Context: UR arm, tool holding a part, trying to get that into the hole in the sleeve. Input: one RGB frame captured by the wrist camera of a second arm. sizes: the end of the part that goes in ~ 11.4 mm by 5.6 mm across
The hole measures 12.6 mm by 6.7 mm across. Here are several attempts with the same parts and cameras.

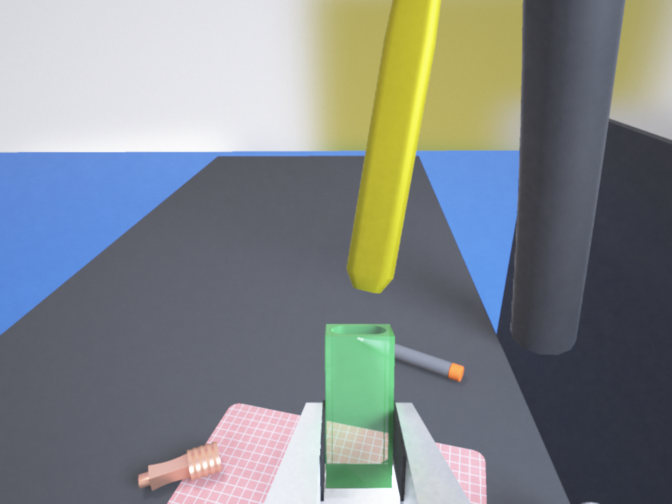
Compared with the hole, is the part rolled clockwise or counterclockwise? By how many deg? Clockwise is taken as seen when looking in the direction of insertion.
clockwise, 20°
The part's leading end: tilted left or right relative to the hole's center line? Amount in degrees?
left, 9°
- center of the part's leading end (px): [366, 289]

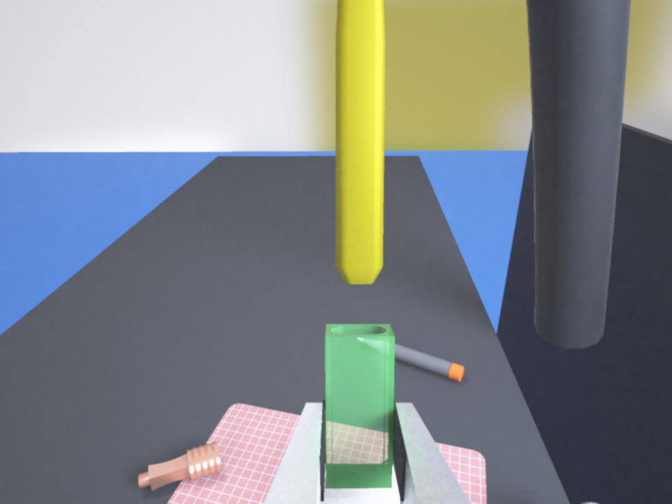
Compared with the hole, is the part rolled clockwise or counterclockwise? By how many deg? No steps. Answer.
counterclockwise, 2°
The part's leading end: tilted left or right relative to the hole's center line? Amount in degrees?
0°
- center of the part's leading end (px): [359, 282]

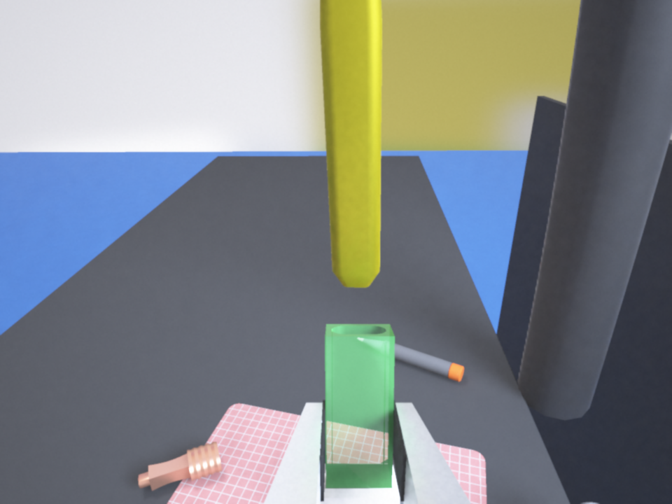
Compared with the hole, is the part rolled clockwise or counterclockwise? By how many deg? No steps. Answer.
clockwise, 6°
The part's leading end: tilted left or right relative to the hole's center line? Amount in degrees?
right, 1°
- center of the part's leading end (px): [356, 283]

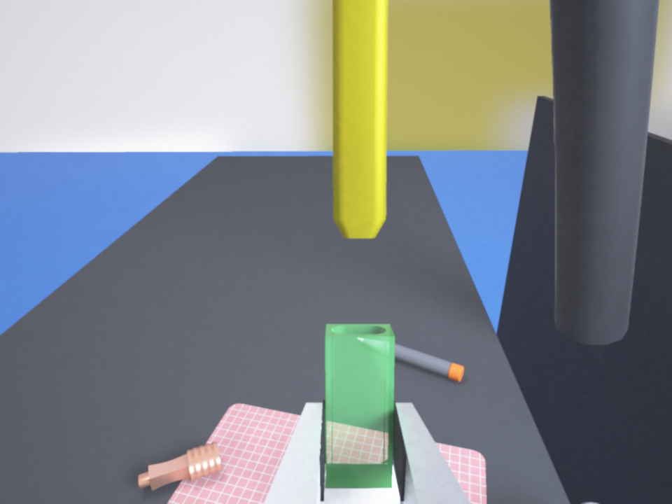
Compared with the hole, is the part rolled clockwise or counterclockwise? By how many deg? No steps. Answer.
clockwise, 4°
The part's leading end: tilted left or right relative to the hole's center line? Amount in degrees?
0°
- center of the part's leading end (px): [359, 237]

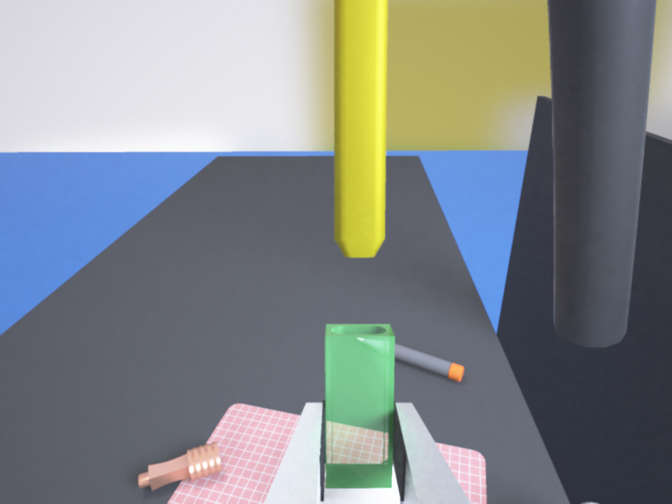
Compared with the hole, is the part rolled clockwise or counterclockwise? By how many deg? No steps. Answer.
0°
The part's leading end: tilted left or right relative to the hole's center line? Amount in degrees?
0°
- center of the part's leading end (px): [359, 256]

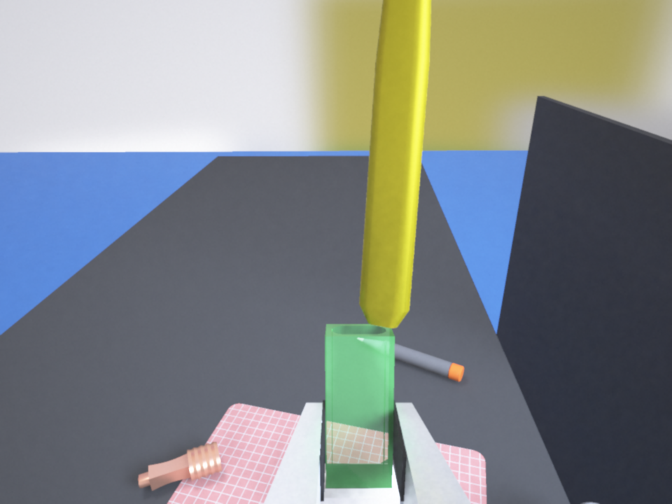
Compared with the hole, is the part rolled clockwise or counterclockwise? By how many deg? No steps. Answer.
clockwise, 26°
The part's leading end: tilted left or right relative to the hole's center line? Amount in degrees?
left, 3°
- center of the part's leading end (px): [382, 324]

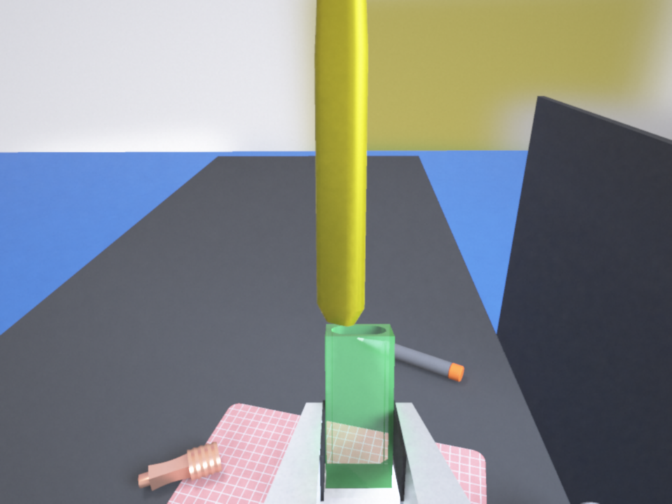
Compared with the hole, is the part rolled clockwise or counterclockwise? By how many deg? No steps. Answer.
clockwise, 31°
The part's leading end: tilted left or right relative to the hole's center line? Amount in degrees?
0°
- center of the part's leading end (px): [340, 322]

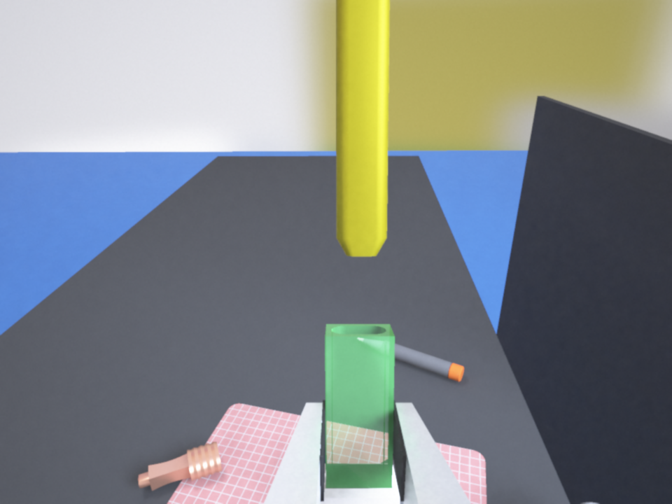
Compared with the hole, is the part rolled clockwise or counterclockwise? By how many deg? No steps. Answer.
0°
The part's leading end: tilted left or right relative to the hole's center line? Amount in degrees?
0°
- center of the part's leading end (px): [361, 255]
